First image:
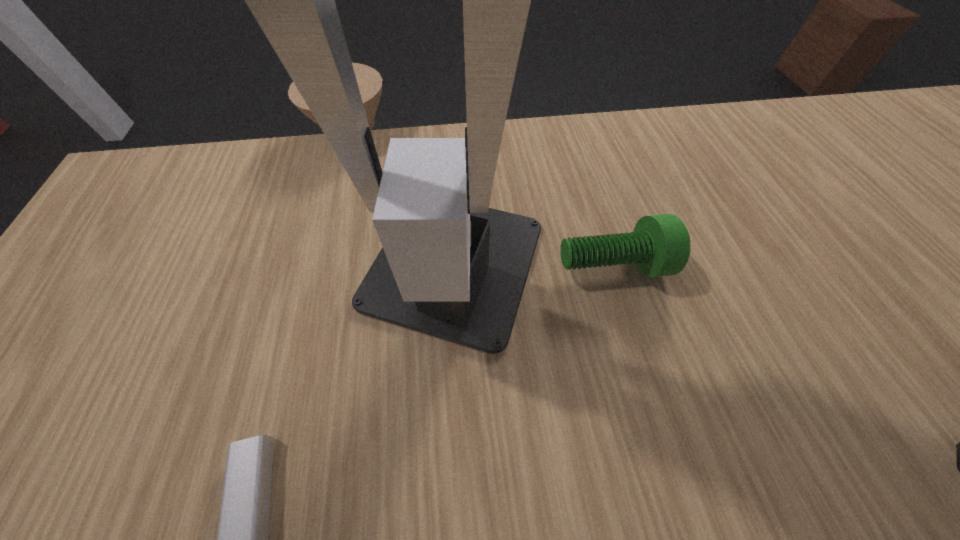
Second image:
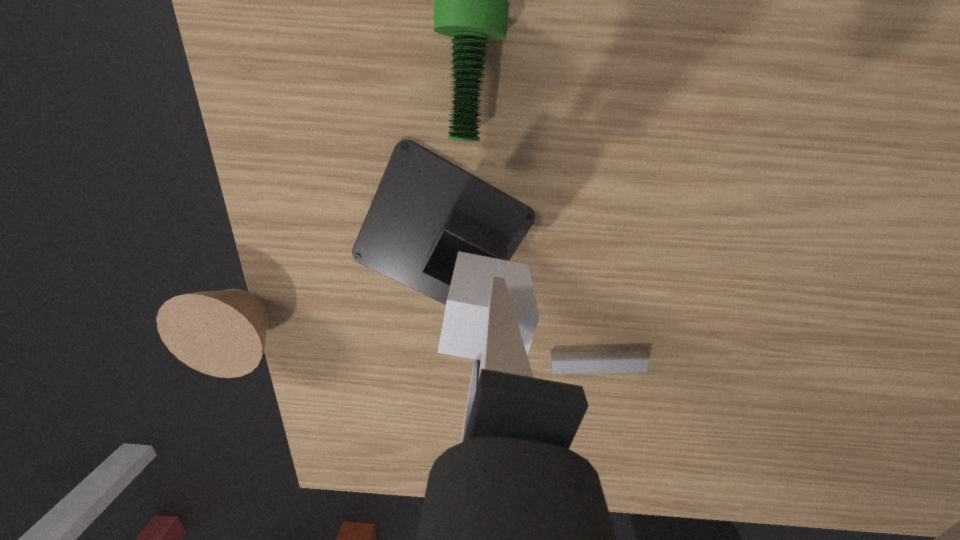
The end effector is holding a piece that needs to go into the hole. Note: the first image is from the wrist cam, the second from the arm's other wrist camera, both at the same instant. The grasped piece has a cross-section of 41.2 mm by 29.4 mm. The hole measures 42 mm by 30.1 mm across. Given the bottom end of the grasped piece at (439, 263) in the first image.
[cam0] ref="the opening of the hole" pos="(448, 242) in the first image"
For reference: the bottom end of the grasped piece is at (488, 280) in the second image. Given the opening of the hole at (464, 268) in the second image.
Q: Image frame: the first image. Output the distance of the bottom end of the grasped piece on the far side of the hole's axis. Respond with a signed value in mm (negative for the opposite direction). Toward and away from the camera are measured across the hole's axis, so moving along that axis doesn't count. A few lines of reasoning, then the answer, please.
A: The first image: leading end at (439, 263), hole at (448, 242)
The second image: leading end at (488, 280), hole at (464, 268)
Let g be the gap along the axis, d the offset away from the first image's camera, and s the offset to the right in the first image
s ≈ -6.0 mm
In the first image it looks -9.6 mm out along the axis: 0.62 g + 0.78 d + 0.02 s = -9.6
In the second image it looks 15.2 mm across the axis (right is positive): -0.99 d - 0.16 s = 15.2
Solving: g = 2.8 mm, d = -14.4 mm
So: -14.4
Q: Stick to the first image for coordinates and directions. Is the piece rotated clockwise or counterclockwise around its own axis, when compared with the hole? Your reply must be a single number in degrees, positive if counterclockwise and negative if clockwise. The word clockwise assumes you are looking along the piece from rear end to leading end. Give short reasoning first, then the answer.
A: Across its leading end, its midline runs from (408, 263) to (469, 263)
Matched to the hole, that would run from (411, 255) to (468, 271)
So it's rolled about 18° counterclockwise
So: 18
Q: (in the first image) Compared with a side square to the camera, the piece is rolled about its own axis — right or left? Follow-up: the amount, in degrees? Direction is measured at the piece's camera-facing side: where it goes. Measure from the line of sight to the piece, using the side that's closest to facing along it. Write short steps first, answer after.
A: Across its leading end, its midline runs from (408, 263) to (469, 263)
Square to the camera, that would run from (408, 268) to (469, 258)
So it's rolled about 11° left
So: 11 degrees left
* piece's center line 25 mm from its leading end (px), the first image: (433, 230)
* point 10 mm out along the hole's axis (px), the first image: (447, 229)
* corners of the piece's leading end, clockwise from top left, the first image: (413, 230), (470, 230), (469, 301), (403, 301)
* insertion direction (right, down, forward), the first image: [0.00, 0.55, 0.83]
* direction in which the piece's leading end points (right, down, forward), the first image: [0.00, 0.55, 0.84]
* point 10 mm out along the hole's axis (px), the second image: (463, 275)
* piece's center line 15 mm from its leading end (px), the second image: (488, 292)
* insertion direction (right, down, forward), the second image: [0.04, -0.43, 0.90]
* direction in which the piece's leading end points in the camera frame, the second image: [0.03, -0.43, 0.90]
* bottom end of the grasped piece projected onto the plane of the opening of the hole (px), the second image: (488, 277)
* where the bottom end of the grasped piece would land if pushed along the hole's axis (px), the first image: (439, 266)
